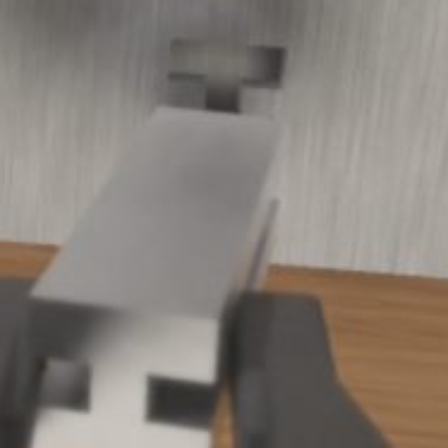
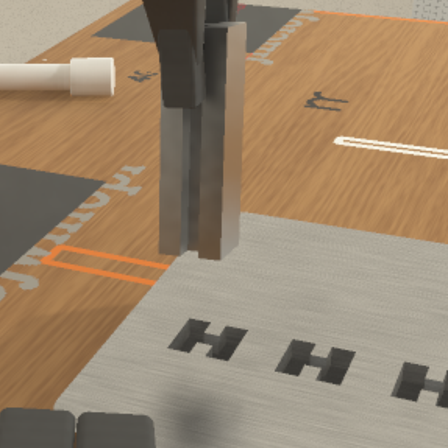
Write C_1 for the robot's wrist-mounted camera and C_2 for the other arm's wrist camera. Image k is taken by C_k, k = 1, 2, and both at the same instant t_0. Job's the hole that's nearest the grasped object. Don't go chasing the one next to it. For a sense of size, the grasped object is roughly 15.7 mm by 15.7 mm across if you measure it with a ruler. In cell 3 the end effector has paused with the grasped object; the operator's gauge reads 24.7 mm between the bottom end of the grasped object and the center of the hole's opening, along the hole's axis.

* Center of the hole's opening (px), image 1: (223, 99)
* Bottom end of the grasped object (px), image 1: (217, 173)
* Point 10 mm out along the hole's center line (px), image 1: (226, 117)
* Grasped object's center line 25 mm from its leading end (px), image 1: (181, 253)
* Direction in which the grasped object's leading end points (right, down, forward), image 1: [0.20, -0.30, 0.93]
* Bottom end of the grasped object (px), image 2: (199, 249)
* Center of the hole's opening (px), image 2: (208, 339)
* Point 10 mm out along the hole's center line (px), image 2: (208, 305)
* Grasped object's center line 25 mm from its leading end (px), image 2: (201, 149)
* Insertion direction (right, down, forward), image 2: [0.03, 0.88, 0.47]
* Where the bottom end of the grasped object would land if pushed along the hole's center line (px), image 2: (197, 333)
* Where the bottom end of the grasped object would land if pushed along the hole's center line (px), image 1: (210, 121)
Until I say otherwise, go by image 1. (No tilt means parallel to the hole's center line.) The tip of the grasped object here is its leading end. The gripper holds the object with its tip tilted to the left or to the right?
The tip is tilted to the right.
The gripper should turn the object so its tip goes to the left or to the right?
So the tip goes to the left.
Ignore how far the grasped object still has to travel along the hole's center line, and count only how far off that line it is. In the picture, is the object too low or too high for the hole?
It's too low in the picture.
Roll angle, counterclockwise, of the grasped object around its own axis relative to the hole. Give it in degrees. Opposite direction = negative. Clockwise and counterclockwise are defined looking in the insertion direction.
+2
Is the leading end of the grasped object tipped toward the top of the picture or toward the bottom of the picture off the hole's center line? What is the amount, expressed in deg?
2 degrees up
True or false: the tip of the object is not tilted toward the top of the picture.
False
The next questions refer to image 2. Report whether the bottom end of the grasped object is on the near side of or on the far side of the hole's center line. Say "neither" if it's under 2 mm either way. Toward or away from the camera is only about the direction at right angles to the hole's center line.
Far side
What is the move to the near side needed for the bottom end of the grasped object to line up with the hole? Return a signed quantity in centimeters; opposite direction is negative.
+0.25
